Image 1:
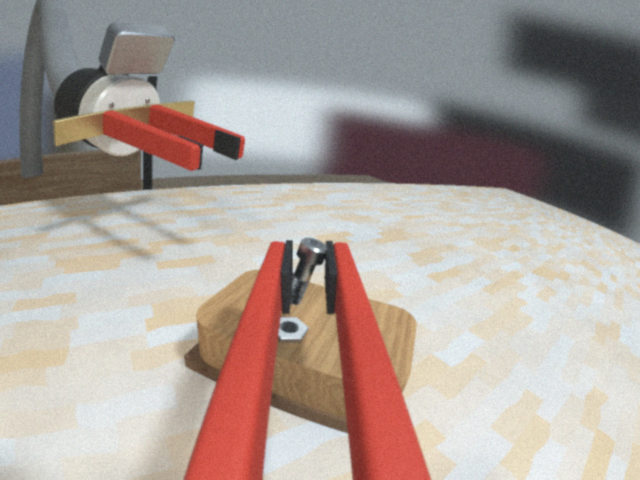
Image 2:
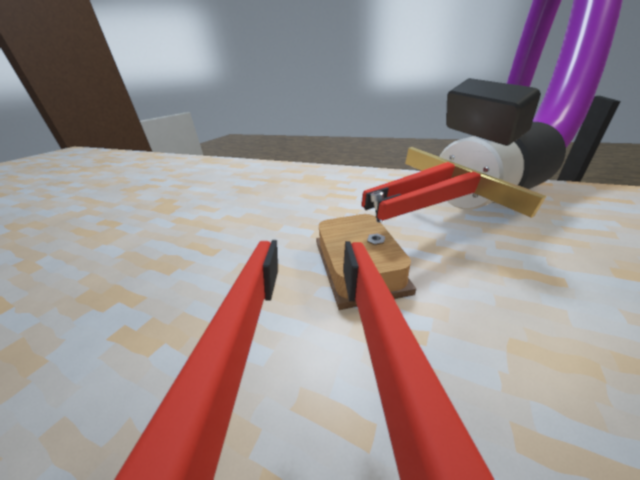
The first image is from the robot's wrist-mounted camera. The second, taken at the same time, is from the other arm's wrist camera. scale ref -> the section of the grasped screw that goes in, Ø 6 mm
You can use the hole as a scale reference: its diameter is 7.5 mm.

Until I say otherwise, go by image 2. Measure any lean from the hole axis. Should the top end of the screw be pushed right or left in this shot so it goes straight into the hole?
Right.
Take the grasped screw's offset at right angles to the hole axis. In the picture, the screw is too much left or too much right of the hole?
Too much right
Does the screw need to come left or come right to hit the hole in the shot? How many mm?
Left, 2.2 mm
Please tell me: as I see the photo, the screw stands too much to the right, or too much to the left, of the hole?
Too much to the right
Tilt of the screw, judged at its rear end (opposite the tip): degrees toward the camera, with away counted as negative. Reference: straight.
-10°
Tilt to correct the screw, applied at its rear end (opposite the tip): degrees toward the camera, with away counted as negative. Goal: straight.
10°
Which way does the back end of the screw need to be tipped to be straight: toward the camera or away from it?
The back end needs to be tipped toward the camera.
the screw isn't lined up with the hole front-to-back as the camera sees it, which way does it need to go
forward, toward the camera
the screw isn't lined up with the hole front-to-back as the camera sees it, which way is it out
back, away from the camera
